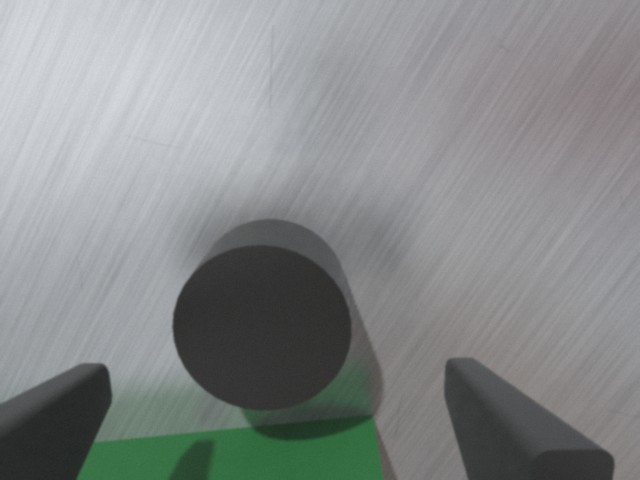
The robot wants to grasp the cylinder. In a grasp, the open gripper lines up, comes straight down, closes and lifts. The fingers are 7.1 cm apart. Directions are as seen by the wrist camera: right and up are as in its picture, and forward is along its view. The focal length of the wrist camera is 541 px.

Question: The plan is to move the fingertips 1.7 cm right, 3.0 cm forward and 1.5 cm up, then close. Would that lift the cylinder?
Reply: No.

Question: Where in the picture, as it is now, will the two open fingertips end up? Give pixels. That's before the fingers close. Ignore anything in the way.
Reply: (216, 298) and (480, 294)

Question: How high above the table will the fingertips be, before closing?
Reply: 1.0 cm

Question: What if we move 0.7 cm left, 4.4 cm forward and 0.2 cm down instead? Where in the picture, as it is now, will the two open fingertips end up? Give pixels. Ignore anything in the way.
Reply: (146, 350) and (387, 347)

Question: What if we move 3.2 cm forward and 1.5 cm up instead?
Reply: (156, 296) and (417, 292)

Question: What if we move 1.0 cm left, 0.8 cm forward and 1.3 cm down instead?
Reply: (78, 431) and (391, 426)

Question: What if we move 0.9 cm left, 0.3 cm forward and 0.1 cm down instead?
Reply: (73, 386) and (398, 381)

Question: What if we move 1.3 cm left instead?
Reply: (49, 383) and (382, 378)

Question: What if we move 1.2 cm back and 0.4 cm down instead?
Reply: (87, 421) and (458, 416)
